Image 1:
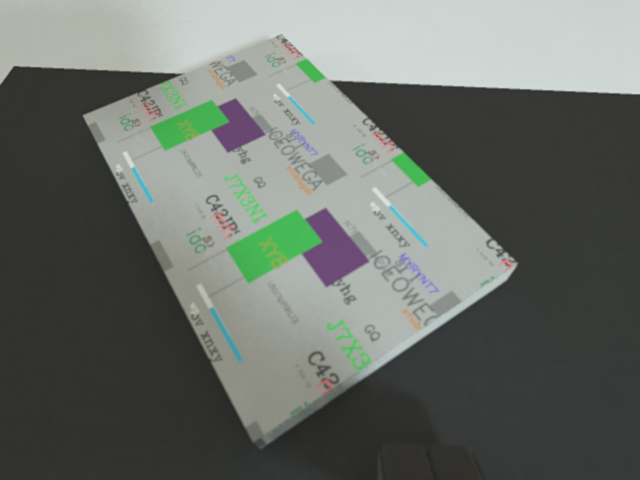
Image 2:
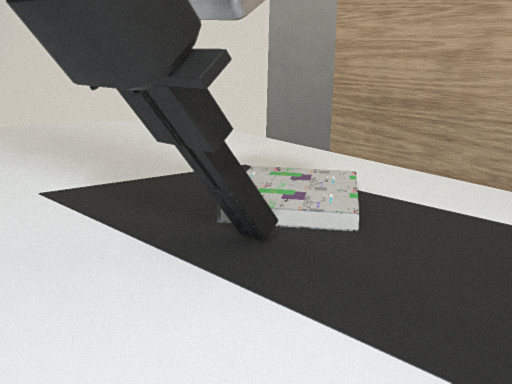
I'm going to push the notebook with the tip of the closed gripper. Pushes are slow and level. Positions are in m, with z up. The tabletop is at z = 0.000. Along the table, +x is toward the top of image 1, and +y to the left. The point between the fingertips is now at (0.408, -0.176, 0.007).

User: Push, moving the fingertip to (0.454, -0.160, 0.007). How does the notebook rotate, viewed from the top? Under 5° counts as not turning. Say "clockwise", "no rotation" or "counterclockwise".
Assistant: no rotation

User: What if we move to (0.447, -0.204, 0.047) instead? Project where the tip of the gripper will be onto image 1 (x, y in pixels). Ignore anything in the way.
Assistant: (572, 240)

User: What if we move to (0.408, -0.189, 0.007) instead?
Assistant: (480, 474)

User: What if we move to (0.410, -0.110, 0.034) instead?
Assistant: (96, 452)

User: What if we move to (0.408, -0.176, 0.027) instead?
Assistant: (440, 465)
